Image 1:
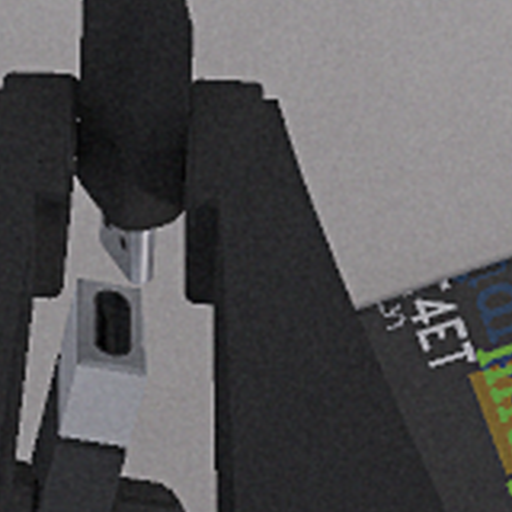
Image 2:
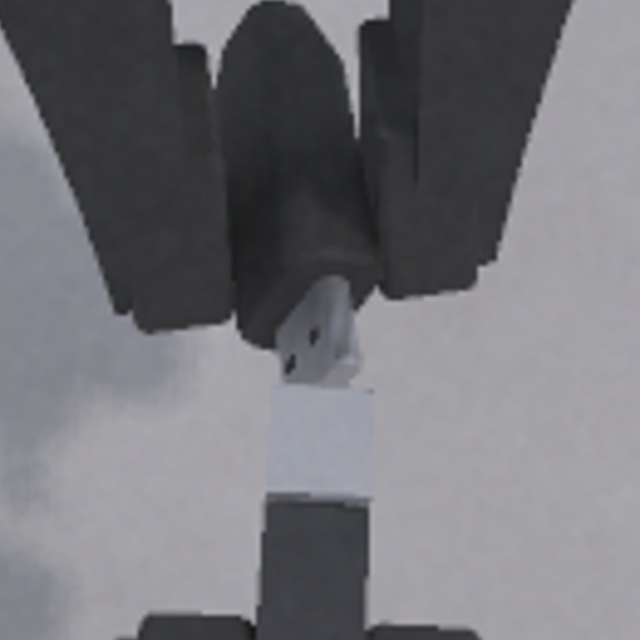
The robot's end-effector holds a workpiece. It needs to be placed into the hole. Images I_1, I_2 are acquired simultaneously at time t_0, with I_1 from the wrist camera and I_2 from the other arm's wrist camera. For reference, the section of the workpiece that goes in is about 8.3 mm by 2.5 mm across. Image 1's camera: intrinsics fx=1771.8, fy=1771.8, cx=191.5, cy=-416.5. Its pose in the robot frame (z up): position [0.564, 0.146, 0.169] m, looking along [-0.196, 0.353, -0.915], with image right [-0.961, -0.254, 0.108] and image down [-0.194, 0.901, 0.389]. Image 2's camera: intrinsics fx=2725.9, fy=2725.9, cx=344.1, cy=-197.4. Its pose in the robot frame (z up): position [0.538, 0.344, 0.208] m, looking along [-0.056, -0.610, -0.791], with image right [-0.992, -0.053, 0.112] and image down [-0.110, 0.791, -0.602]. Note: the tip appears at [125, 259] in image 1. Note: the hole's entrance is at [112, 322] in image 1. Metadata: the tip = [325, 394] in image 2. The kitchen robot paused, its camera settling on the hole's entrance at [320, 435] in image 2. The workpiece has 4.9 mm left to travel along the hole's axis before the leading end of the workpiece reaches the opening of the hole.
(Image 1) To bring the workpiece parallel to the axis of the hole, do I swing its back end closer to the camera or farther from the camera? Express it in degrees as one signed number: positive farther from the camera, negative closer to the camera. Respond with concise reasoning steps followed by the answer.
If it were straight, the workpiece would be seen about 56° from end-on
It's seen about 54° from end-on
Its back end leans 56 - 54 = 2° closer to the camera, so its tip points farther from the camera
=> 2
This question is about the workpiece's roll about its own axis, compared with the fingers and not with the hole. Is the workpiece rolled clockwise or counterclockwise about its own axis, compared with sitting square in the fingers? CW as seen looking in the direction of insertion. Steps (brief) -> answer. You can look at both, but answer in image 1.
Across its tip, its midline runs from [113, 263] to [137, 256]
Square in the fingers, that would run from [112, 259] to [138, 260]
So it's rolled about 28° counterclockwise
=> counterclockwise
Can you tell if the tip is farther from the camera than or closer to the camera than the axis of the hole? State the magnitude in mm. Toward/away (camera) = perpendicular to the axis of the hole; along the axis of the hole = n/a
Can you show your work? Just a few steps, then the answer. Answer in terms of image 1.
Image 1: tip at [125, 259], hole at [112, 322]
Image 2: tip at [325, 394], hole at [320, 435]
Let g be the gap along the axis, d the offset away from image 1's camera, and s the offset to the right in image 1
s ≈ -0.3 mm
In image 1 it looks 5.6 mm out along the axis: 0.81 g + 0.58 d = 5.6
In image 2 it looks 2.7 mm out along the axis: 0.85 g - 0.52 d + 0.1 s = 2.7
Solving: g = 4.9 mm, d = 2.8 mm
=> farther, 2.8 mm
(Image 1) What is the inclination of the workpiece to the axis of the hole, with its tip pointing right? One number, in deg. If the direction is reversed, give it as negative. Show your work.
Tip at [125, 259]
20 mm back along its center line: [134, 70]
If it were straight, that would be at [175, 72]
The difference has a component of 39.9 px left
At about 10.95 px/mm, that's 39.9 / 10.95 = 3.6 mm
Its back end leans asin(3.6 / 20) = 10° that way, so its tip points right
=> 10
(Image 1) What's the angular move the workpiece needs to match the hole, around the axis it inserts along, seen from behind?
25 degrees clockwise
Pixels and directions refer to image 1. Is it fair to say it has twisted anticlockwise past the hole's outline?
Yes
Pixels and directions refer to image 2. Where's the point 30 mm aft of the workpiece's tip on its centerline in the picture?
[267, 48]
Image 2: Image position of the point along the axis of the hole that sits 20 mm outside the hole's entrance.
[333, 188]
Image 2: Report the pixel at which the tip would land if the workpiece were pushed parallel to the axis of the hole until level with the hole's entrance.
[322, 458]
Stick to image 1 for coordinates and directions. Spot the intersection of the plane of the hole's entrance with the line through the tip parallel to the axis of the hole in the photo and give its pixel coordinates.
[113, 304]
